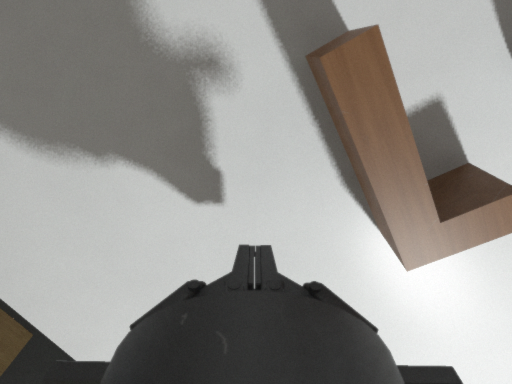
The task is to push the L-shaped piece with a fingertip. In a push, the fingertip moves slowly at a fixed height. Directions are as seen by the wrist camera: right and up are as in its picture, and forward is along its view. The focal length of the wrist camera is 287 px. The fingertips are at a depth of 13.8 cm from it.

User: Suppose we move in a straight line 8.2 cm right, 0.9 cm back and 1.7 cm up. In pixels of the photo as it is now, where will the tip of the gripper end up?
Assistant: [436, 227]

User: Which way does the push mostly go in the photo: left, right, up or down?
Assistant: right

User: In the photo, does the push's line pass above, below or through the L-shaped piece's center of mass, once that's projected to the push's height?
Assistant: Below it

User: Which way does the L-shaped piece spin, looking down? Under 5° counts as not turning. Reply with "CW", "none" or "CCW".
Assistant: CCW

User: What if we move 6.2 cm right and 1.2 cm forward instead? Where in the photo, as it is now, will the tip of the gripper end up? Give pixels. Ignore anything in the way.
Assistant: [374, 254]
